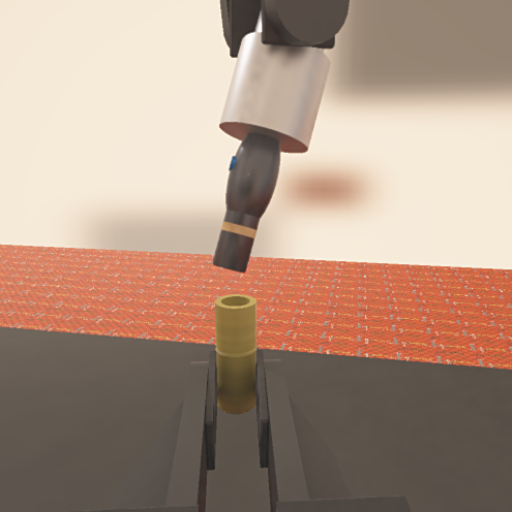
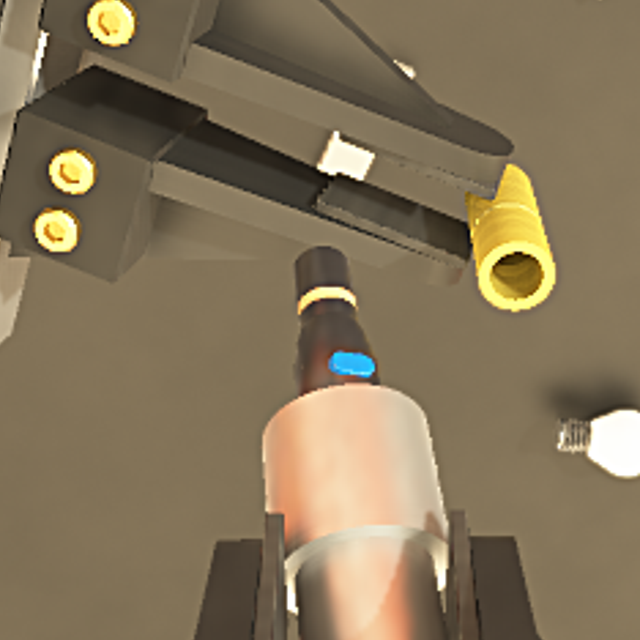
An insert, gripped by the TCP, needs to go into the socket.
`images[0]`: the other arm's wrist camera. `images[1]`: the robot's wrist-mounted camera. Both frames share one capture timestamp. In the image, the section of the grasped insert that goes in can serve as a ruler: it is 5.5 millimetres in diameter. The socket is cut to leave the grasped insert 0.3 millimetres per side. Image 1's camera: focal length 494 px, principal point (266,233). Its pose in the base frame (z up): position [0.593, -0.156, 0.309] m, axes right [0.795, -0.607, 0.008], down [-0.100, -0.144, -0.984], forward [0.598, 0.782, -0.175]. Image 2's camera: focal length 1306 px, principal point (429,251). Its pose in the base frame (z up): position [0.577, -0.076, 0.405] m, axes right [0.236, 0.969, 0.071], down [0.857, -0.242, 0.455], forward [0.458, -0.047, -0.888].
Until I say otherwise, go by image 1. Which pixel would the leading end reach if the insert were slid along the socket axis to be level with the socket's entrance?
(229,349)
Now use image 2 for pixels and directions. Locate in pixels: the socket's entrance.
(516,276)
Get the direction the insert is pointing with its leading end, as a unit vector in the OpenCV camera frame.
[-0.16, -0.70, 0.69]
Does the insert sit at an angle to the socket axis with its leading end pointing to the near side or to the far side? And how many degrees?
near side, 20°
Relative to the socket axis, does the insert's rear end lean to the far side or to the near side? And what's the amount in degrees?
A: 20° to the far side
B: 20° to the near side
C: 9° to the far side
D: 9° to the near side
A
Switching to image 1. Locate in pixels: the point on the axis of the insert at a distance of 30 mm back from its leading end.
(277,86)
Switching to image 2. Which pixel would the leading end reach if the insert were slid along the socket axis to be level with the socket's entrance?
(324,208)
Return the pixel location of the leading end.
(321,264)
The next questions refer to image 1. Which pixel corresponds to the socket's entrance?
(235,301)
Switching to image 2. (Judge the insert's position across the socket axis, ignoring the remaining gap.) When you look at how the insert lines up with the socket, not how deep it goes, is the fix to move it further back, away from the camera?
Yes
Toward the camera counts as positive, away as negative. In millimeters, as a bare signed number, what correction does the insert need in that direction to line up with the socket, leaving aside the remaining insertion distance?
-10
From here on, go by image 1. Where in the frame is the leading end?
(228,268)
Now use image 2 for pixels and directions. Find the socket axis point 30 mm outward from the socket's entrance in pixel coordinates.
(551,425)
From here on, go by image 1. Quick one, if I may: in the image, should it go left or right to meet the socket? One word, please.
right
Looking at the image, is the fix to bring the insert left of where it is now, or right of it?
The fix is to bring it right.
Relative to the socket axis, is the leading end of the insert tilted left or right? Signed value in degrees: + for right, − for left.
-16
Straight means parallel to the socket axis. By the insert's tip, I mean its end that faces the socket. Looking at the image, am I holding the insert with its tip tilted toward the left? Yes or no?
Yes
